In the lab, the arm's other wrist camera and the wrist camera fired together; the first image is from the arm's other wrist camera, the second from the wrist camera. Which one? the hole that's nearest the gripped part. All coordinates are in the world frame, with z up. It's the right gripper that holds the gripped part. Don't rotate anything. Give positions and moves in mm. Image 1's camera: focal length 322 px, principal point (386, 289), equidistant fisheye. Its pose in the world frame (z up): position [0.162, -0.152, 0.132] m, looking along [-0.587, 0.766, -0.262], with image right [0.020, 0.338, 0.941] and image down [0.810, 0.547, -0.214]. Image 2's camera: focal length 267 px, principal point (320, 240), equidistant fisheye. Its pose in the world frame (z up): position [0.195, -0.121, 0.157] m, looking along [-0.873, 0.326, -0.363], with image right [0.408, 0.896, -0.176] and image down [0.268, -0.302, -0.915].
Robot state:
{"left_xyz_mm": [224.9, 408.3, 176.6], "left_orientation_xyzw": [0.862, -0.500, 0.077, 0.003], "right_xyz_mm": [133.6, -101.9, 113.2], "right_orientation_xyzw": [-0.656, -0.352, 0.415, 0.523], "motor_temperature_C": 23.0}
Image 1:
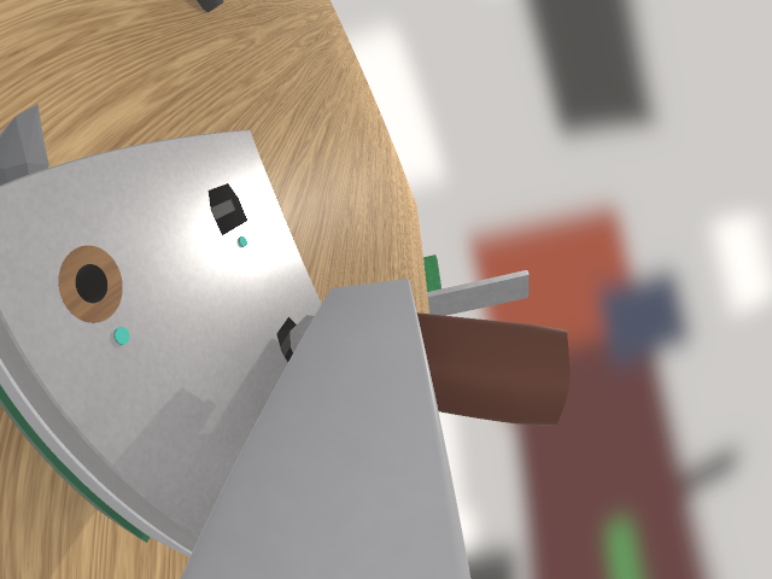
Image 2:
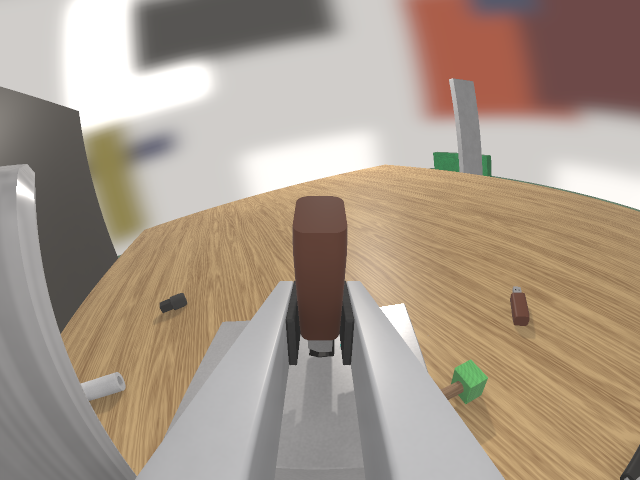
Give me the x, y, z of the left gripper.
[224.9, 408.3, 176.6]

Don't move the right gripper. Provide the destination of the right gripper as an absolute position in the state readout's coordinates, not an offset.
[133.6, -101.9, 113.2]
